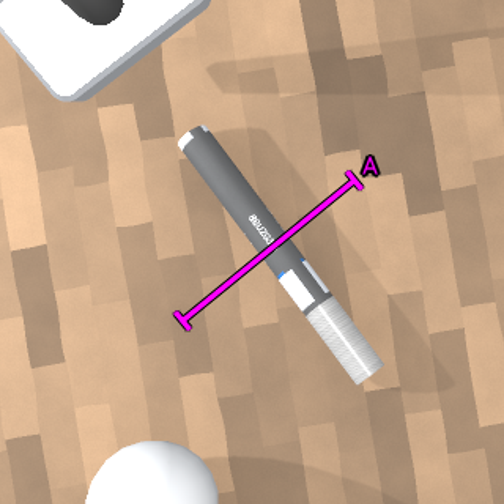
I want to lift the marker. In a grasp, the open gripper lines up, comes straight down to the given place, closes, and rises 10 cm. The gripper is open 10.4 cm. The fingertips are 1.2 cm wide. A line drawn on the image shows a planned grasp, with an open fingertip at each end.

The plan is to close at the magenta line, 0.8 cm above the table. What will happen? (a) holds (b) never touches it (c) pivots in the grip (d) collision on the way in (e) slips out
a
